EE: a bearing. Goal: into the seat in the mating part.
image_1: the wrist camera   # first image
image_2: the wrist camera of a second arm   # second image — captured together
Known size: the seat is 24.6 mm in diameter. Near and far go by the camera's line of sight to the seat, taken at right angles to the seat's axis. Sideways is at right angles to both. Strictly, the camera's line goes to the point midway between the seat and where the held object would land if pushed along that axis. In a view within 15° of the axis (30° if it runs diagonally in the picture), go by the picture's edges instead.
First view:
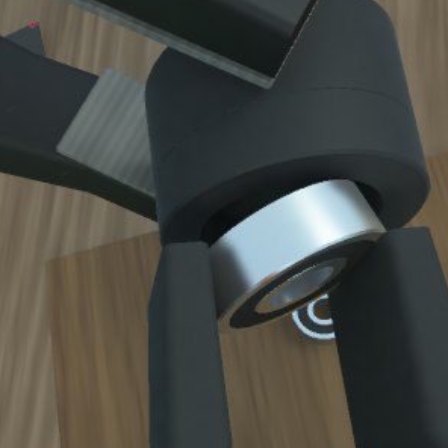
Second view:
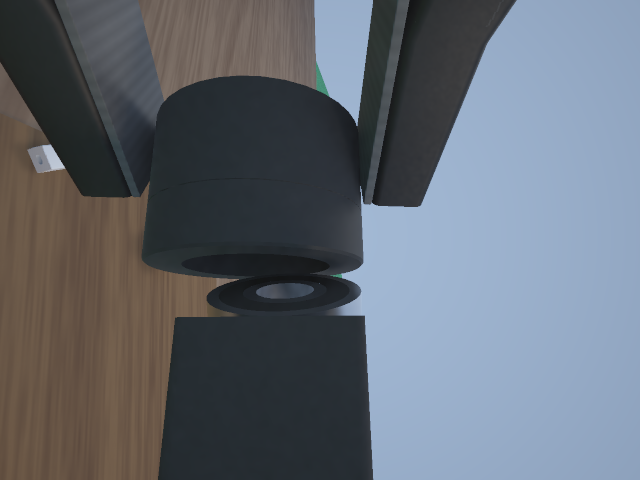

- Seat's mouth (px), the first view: (288, 225)
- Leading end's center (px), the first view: (271, 239)
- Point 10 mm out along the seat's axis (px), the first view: (299, 291)
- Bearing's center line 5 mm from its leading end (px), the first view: (290, 270)
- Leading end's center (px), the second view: (285, 290)
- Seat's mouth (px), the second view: (257, 267)
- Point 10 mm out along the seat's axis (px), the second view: (256, 327)
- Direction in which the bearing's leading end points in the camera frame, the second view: [-0.02, -0.99, -0.12]
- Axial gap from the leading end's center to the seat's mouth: 4.3 mm
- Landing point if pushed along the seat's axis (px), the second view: (285, 263)
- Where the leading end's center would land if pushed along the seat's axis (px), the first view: (266, 210)
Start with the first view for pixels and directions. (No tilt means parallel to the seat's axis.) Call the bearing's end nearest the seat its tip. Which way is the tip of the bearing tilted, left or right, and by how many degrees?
Left, 20 degrees
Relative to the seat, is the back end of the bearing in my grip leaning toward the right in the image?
Yes
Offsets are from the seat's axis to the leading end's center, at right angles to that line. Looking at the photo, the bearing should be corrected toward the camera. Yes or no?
No
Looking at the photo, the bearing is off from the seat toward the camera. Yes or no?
Yes
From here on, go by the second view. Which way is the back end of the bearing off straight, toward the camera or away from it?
Away from the camera, by 20°.
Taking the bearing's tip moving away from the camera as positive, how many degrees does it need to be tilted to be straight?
20°
